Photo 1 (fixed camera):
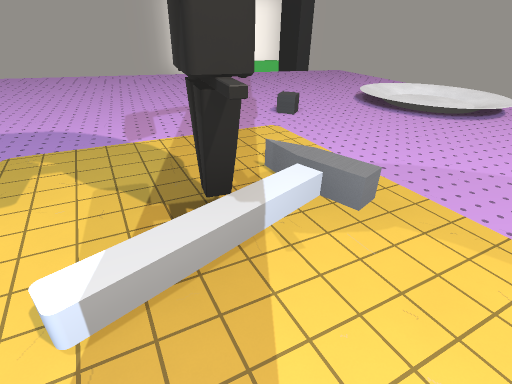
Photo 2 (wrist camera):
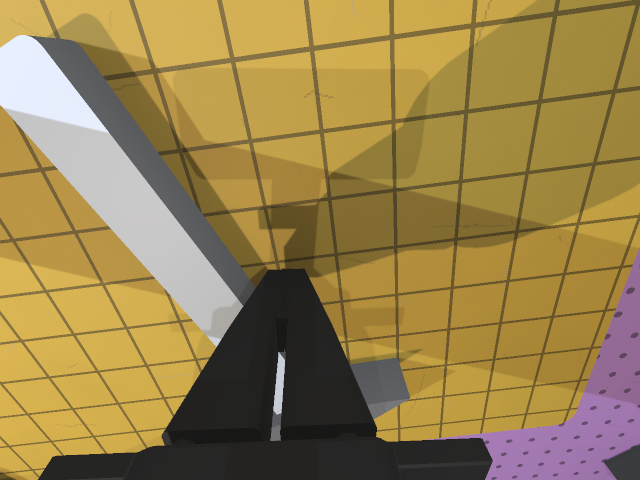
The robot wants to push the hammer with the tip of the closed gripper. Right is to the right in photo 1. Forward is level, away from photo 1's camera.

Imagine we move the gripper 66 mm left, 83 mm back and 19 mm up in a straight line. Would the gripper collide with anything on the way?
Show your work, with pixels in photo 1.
Path of the gripper's tip: (216, 191) to (27, 243)
Height above the table: 12 mm to 30 mm
Nothing is in the way.
Answer: No.
